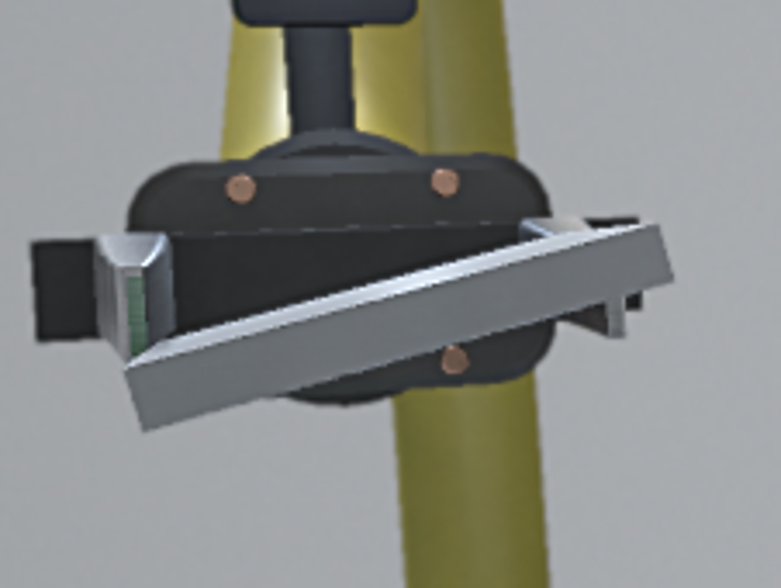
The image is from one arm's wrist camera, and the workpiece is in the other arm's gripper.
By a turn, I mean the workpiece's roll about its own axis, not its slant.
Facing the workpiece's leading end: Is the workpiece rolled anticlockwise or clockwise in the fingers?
Anticlockwise

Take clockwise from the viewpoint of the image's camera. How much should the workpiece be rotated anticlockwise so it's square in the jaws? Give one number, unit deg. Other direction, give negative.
-12.9
